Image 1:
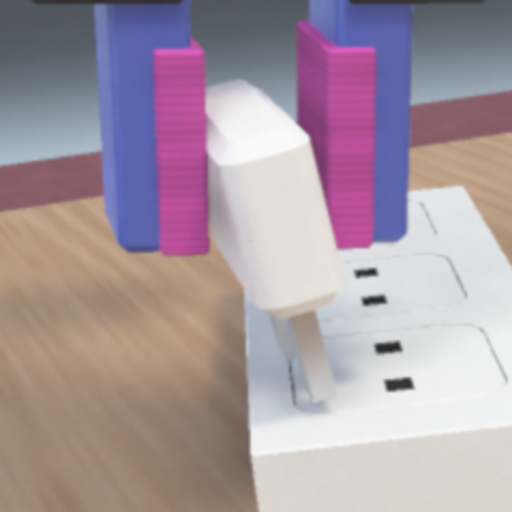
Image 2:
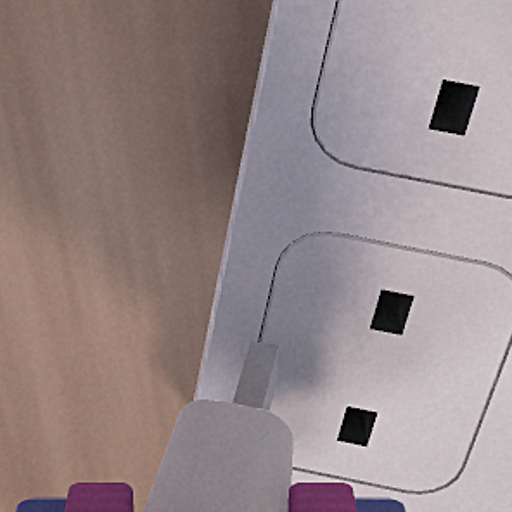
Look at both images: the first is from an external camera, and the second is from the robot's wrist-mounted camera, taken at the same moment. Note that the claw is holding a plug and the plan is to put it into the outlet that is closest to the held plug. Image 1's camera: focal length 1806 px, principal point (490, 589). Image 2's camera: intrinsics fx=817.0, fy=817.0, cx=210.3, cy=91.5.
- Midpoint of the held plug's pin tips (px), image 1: (307, 373)
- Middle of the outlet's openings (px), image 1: (393, 365)
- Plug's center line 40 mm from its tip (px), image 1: (245, 141)
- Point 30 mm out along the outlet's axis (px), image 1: (375, 192)
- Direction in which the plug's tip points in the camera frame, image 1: [0.19, 0.85, 0.49]
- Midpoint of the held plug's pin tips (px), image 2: (263, 413)
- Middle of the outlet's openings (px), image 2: (373, 371)
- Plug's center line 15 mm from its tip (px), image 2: (242, 496)
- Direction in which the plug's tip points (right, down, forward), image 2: [0.24, -0.41, 0.88]
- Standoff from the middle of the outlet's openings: 3.1 mm
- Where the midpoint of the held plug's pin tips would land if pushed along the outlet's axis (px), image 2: (264, 398)
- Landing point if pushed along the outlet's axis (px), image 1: (309, 391)
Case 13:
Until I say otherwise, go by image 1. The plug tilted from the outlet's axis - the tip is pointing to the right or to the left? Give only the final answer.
Right
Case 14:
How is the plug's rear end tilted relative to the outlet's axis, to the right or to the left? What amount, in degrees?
Left, 7°
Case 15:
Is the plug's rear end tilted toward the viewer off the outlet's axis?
Yes
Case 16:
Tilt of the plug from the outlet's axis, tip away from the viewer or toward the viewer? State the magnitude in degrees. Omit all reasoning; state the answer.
Away, 5°
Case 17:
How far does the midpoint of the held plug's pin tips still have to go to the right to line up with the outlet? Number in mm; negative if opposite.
14.7
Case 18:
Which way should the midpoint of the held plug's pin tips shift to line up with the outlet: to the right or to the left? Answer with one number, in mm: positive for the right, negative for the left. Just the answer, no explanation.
14.7
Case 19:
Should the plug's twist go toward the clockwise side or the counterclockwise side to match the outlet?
clockwise
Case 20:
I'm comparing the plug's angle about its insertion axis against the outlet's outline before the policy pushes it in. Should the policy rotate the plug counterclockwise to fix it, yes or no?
No.
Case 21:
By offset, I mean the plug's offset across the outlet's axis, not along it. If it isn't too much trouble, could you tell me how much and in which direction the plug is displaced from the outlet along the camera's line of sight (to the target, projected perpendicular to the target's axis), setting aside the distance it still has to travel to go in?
9.7 mm toward the camera
